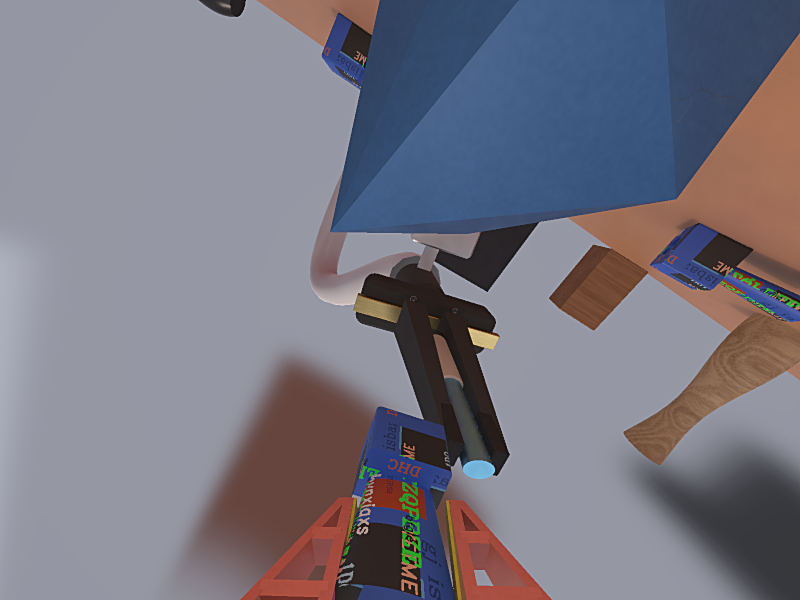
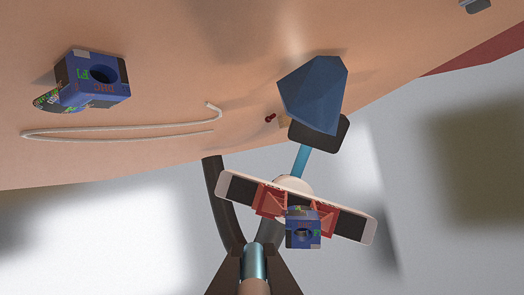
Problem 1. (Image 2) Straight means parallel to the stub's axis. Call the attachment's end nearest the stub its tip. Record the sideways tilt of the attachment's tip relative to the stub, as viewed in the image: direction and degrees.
Left, 8°
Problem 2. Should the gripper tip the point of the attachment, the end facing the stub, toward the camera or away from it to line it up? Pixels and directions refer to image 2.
Toward the camera
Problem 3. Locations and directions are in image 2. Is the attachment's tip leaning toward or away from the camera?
It's leaning away from the camera.
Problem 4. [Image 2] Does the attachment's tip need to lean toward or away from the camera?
It needs to lean toward the camera.
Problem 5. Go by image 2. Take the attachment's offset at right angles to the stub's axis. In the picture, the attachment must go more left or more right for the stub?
More left
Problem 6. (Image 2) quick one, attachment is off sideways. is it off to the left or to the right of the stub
to the right
